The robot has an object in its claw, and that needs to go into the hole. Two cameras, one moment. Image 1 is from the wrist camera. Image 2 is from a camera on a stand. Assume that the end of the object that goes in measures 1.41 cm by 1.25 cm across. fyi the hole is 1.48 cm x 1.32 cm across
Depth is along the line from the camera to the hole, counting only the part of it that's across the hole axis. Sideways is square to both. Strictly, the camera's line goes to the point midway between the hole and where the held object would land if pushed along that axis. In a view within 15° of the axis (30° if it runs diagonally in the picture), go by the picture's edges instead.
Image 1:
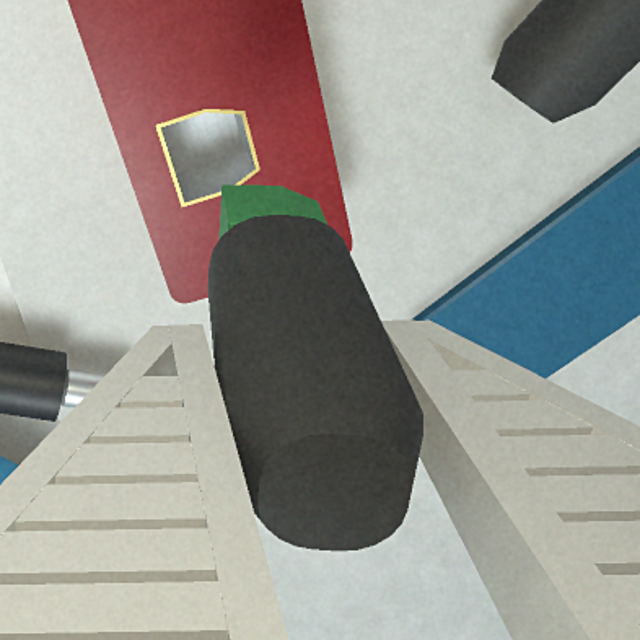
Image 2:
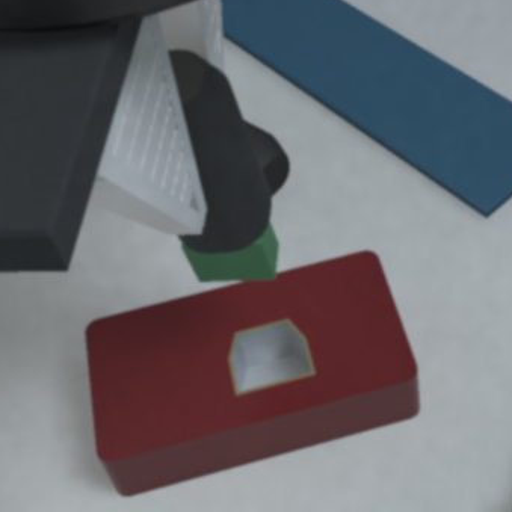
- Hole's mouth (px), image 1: [210, 154]
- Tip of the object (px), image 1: [266, 233]
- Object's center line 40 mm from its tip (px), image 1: [315, 424]
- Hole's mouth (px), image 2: [268, 354]
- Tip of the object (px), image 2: [241, 252]
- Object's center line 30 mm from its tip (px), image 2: [198, 154]
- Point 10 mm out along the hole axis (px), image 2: [261, 326]
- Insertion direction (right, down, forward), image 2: [0.08, 0.69, 0.72]
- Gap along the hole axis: 0.030 m
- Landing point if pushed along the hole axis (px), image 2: [264, 343]
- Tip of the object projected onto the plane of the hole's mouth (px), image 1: [226, 147]
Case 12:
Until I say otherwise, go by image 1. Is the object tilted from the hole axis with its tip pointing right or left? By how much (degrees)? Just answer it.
Right, 4 deg
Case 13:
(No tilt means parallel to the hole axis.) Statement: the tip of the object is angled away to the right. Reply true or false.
true
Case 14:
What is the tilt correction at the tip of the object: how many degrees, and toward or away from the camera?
6° toward the camera
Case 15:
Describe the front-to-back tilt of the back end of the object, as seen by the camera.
Leaning toward the camera
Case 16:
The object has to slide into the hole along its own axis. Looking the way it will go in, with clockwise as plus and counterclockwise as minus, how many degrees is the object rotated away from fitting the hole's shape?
+18°
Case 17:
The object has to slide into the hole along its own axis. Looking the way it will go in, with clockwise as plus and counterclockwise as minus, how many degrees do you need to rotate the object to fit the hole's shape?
-18°
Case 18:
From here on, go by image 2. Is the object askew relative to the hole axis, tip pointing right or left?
Right
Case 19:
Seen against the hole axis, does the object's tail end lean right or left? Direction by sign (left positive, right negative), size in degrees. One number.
5
